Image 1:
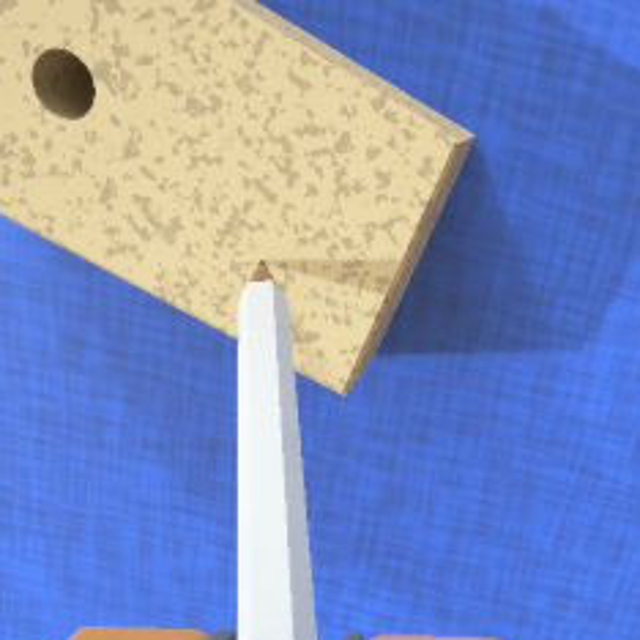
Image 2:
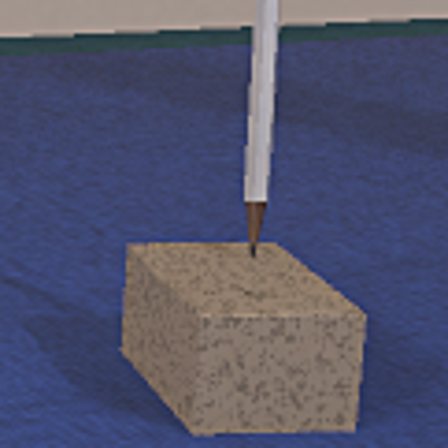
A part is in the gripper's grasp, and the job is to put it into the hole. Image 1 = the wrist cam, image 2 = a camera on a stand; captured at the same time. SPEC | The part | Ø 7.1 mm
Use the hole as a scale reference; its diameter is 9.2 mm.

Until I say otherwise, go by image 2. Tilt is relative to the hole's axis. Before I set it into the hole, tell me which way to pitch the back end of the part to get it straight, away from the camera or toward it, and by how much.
Toward the camera by 19°

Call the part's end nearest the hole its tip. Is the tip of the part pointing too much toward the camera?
Yes

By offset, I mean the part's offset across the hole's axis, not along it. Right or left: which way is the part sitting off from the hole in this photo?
left

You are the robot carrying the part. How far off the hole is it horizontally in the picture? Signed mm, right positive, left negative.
-3 mm

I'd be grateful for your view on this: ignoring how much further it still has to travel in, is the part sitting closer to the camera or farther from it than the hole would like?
farther
